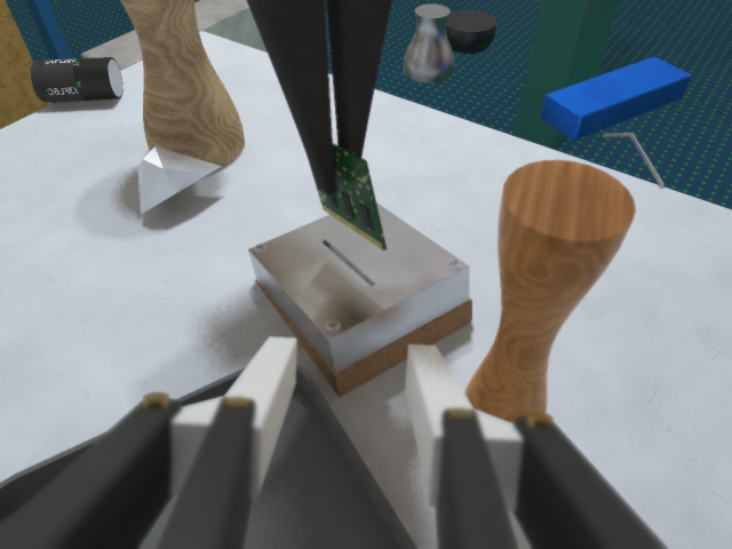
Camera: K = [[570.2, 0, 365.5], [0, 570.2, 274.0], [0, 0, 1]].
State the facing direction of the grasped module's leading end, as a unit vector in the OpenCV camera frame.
[0.20, 0.73, 0.65]
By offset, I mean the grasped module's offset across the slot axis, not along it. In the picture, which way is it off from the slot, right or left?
right
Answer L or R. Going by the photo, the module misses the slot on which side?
R
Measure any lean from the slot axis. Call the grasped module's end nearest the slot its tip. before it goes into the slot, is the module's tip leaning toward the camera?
no
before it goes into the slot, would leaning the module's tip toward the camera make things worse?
no
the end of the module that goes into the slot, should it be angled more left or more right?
left
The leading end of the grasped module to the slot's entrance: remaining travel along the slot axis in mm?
27 mm
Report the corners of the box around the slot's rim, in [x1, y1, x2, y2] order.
[321, 239, 375, 284]
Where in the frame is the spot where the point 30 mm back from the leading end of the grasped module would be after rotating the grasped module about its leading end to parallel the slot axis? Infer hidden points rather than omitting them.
(344, 173)
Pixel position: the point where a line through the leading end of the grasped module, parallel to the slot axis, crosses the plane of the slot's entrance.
(359, 272)
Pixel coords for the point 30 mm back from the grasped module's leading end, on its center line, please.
(339, 176)
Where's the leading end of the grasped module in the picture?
(353, 228)
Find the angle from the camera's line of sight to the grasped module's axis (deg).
54°
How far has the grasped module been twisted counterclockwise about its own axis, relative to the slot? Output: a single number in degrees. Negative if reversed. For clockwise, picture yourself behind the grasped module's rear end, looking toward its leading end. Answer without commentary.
4
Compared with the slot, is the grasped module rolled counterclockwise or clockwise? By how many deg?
counterclockwise, 4°
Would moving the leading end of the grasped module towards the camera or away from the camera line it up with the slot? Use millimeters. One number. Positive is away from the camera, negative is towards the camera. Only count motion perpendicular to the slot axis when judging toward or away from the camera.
12
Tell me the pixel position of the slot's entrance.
(346, 260)
